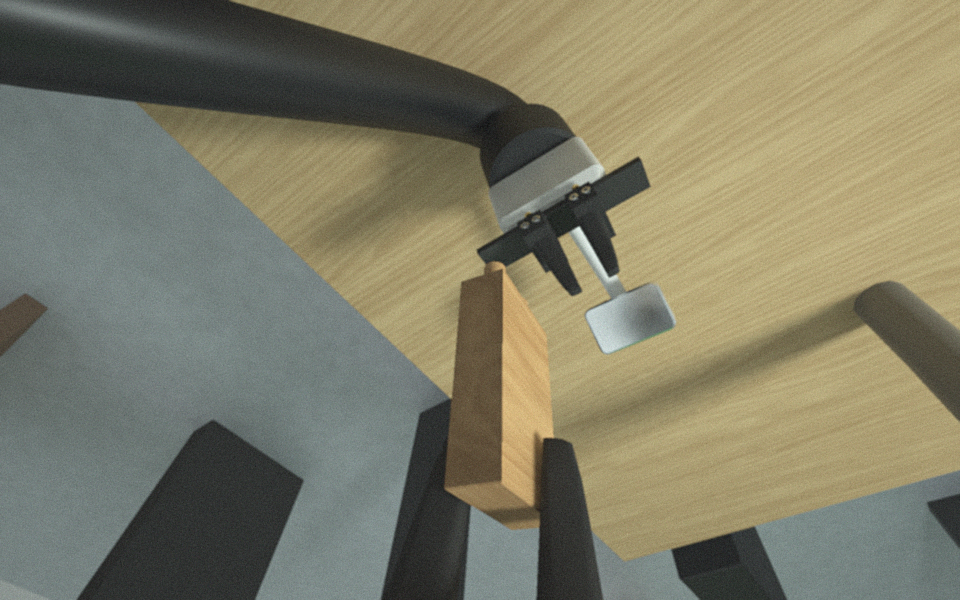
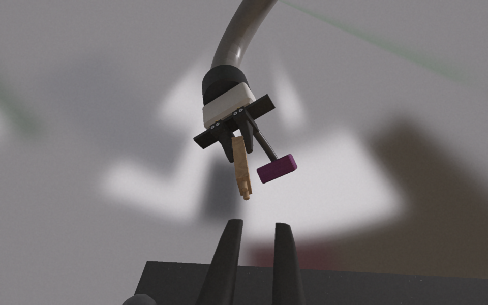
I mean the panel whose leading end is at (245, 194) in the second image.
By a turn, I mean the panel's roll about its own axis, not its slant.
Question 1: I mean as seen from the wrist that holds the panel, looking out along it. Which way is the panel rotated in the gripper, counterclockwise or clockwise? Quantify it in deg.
Counterclockwise, 21.9 deg

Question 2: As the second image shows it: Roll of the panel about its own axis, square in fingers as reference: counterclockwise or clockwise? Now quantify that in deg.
Clockwise, 21.9 deg

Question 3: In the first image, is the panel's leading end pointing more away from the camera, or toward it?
Away

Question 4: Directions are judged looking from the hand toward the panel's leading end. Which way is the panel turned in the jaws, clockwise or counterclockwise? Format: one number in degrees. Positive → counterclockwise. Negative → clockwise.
+21.9
